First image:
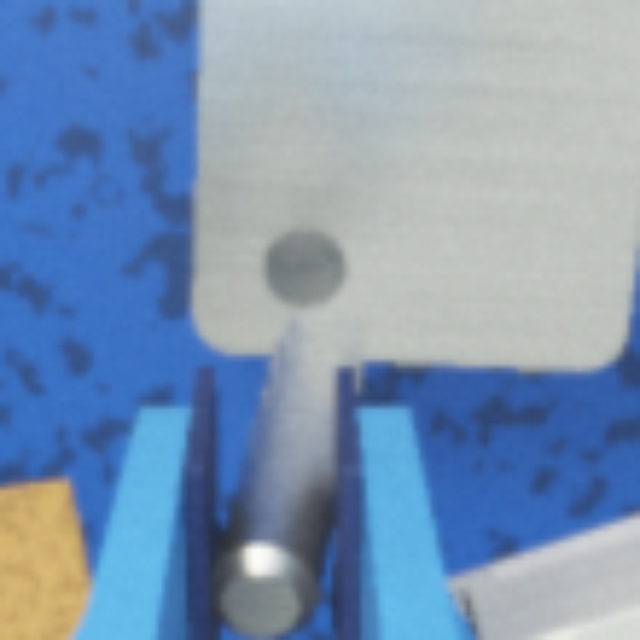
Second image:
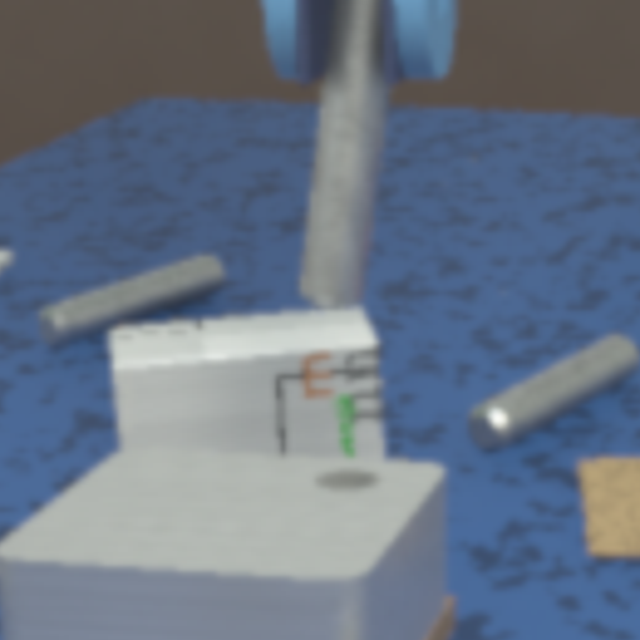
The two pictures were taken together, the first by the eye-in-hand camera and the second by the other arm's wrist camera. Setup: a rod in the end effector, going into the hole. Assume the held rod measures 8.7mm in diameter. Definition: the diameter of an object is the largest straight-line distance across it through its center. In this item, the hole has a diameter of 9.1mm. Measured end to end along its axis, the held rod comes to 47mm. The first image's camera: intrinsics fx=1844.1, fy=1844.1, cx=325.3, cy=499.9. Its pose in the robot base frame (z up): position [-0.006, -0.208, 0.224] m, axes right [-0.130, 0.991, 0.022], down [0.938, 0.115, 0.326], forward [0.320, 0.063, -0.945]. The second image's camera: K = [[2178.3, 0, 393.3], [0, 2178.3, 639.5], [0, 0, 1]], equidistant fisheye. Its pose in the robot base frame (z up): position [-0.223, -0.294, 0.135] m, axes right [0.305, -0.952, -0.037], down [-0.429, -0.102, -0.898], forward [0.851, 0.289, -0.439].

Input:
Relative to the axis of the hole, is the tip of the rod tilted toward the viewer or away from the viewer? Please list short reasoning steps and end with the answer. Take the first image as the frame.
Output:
If it were straight, the rod would be seen about 20° from end-on
It's seen about 26° from end-on
Its rear end leans 26 - 20 = 6° away from the viewer, so its tip points toward the viewer
So: toward

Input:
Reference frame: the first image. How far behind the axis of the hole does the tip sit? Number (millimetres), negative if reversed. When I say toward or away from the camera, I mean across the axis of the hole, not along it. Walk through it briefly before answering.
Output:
The first image: tip at (323,340), hole at (304,269)
The second image: tip at (330,305), hole at (347,480)
Let g be the gap along the axis, d the offset away from the first image's camera, and s the offset to the right in the first image
s ≈ 1.7 mm
In the first image it looks 7.0 mm out along the axis: 0.3 g + 0.95 d - 0.01 s = 7.0
In the second image it looks 23.3 mm out along the axis: 0.96 g + 0.28 d + 0.05 s = 23.3
Solving: g = 24.3 mm, d = -0.3 mm
So: -0.3

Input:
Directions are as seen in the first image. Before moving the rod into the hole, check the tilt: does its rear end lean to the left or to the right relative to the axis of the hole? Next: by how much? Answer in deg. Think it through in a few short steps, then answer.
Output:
Tip at (323,340)
30 mm back along its center line: (287,494)
If it were straight, that would be at (329,461)
The difference has a component of 44.0 px to the left
At about 12.0 px/mm, that's 44.0 / 12.0 = 3.7 mm
Its rear end leans asin(3.7 / 30) = 7° that way, so its tip points to the right
So: left, 7°
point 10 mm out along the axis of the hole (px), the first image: (305,297)
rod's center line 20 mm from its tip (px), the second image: (348,156)
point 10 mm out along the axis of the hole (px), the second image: (346,408)
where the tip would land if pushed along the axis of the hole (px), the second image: (335,480)
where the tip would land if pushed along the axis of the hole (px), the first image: (320,266)
